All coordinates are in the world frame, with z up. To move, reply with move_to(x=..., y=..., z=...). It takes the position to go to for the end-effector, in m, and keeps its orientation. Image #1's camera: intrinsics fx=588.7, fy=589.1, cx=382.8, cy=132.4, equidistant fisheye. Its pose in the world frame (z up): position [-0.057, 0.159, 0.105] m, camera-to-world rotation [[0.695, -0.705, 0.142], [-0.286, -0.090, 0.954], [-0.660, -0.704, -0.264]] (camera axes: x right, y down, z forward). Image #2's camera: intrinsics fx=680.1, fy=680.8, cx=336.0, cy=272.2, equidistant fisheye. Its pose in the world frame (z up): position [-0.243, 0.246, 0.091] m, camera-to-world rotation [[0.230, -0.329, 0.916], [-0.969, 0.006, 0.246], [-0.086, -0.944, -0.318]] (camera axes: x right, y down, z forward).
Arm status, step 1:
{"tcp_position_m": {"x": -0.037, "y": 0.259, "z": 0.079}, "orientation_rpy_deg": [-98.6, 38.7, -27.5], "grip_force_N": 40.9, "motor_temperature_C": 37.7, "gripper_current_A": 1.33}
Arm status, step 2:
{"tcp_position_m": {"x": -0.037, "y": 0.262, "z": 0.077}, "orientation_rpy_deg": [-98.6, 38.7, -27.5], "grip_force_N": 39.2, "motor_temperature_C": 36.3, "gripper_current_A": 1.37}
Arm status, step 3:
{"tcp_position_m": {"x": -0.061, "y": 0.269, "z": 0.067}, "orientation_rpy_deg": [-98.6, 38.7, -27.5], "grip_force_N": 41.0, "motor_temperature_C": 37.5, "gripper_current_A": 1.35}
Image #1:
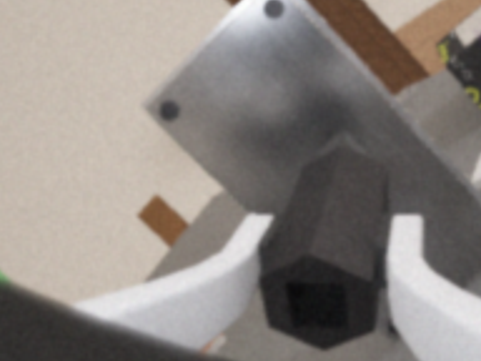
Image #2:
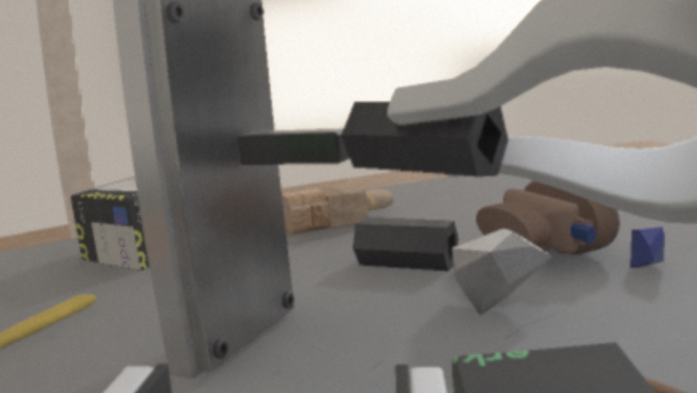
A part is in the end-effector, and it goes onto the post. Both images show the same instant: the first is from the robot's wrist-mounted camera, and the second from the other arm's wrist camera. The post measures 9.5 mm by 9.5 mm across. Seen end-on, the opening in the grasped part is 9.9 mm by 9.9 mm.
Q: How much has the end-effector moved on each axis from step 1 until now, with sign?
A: {"x": -0.024, "y": 0.010, "z": -0.012}
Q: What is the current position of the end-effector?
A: {"x": -0.061, "y": 0.269, "z": 0.067}
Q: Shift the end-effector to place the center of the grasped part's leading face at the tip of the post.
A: move_to(x=-0.060, y=0.275, z=0.064)
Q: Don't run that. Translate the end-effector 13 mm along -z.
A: move_to(x=-0.061, y=0.269, z=0.054)
